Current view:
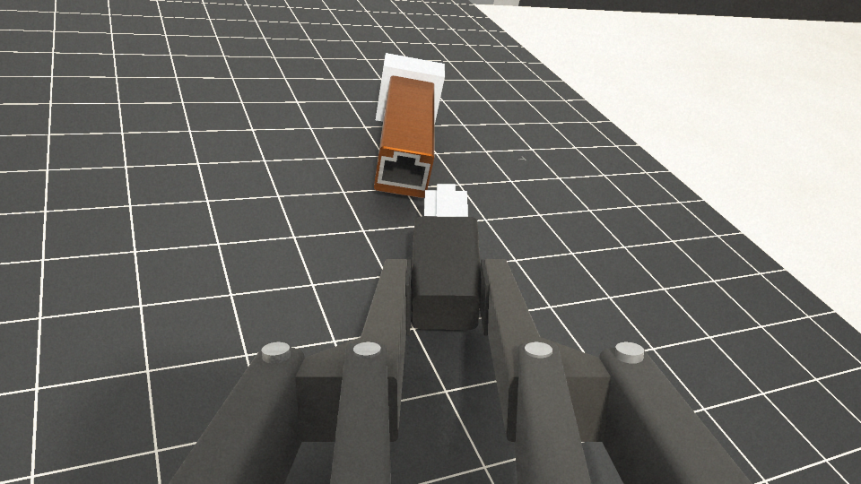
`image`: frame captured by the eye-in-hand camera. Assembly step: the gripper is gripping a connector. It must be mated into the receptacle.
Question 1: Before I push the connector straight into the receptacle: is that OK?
No. Swing the connector's back end 3° closer to the camera, pivoting on its tip. Turn it 11° clockwise, as seen from its back end. Move the connector 12.4 mm left and 2.1 mm closer to the camera. Then slide it straight in.

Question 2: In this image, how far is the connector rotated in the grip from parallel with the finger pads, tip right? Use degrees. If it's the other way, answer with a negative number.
1

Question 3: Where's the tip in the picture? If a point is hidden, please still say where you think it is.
(445, 199)

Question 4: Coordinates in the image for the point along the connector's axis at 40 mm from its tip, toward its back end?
(445, 299)

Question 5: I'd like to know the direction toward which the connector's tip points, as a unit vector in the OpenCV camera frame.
[0.02, -0.64, 0.77]

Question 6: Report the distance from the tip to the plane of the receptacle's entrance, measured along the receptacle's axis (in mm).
10.2 mm

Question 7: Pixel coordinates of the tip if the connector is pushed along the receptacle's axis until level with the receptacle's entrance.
(445, 180)
